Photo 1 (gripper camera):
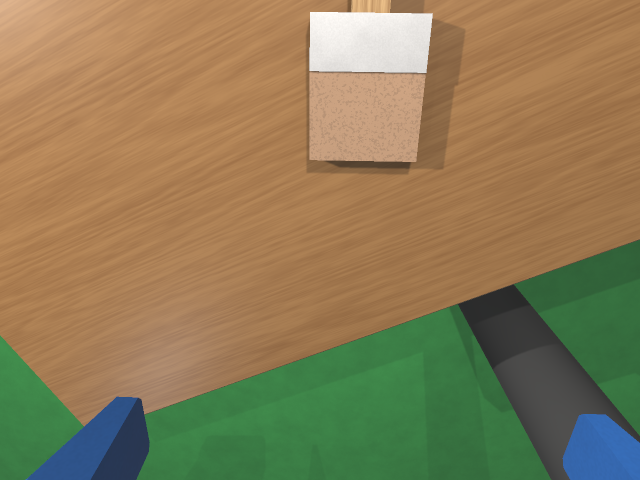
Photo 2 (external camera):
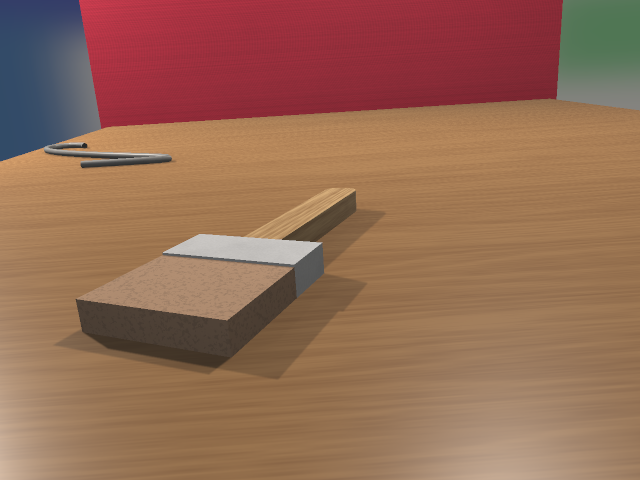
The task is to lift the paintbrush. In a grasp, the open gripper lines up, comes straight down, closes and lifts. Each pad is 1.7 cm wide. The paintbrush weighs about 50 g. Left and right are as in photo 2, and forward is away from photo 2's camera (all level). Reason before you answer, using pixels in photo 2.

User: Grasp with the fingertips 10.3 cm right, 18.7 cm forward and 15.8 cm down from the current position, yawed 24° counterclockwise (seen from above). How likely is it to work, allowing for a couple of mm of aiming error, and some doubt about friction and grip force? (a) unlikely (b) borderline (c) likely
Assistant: Open fingertips: [282, 199] and [452, 189]
Their height above the table: 0.6 cm
Way in: clear.
The fingers overlap it by 0.6 cm from their tips.
They only catch its edge, so the first finger pushes it aside.
Answer: a
